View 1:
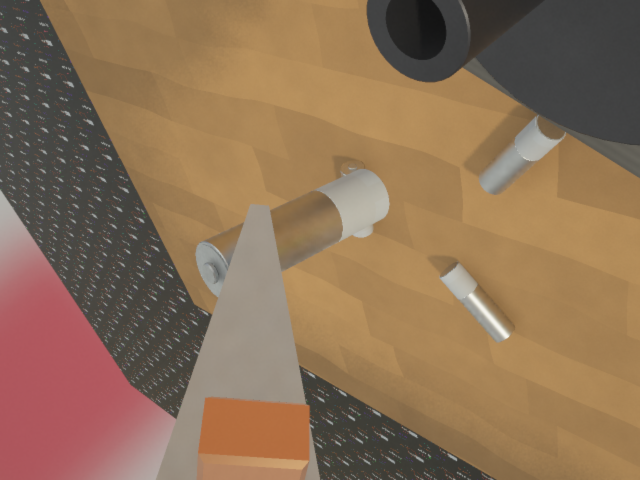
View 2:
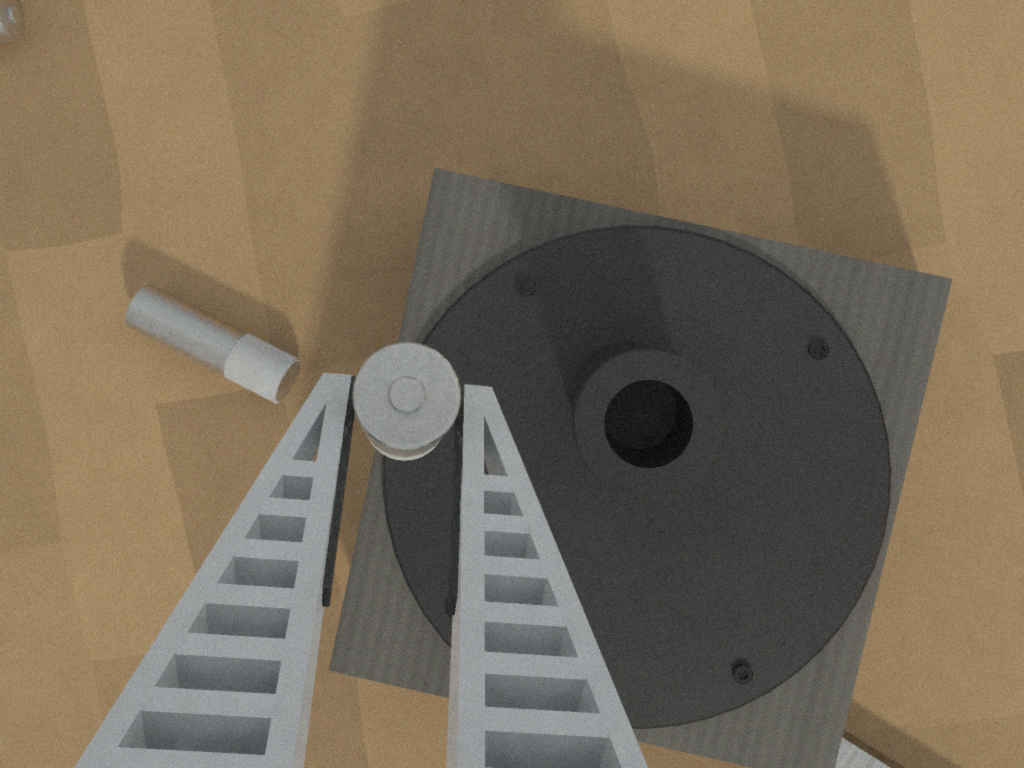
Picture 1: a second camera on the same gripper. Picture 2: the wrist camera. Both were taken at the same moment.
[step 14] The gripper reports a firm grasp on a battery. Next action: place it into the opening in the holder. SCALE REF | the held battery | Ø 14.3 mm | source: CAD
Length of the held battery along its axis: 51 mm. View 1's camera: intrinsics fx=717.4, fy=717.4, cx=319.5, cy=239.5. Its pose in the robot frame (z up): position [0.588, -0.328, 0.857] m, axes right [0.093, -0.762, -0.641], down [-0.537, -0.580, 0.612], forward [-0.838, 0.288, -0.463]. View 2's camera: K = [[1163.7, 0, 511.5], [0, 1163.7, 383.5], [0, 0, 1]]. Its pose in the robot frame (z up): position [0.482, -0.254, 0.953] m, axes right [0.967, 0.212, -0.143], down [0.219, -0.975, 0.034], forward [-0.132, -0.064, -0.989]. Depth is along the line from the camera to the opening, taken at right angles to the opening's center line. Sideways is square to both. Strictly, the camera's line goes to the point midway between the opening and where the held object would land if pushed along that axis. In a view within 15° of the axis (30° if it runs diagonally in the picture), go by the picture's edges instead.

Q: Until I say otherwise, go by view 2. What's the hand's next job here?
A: Swing the battery's back end 8.1° to the left and 8.6° toward the bottom of the picture, pivoting on its tip. Shift the battery 43.2 mm to the right and 1.7 mm toward the bottom of the picture. Then slide it straight in.
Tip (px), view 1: (370, 194)
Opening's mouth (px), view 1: (415, 26)
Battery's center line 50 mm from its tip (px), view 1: (213, 271)
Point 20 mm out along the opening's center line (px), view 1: (362, 63)
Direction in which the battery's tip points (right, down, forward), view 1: [0.73, -0.38, 0.57]
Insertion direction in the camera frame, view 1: [0.63, -0.56, 0.54]
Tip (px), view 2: (404, 419)
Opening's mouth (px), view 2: (648, 424)
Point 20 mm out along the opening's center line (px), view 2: (657, 435)
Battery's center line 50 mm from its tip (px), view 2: (406, 395)
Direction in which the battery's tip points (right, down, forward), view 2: [-0.10, 0.09, 0.99]
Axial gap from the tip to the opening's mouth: 12.0 mm
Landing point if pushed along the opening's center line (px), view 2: (413, 413)
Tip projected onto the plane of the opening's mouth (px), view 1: (396, 171)
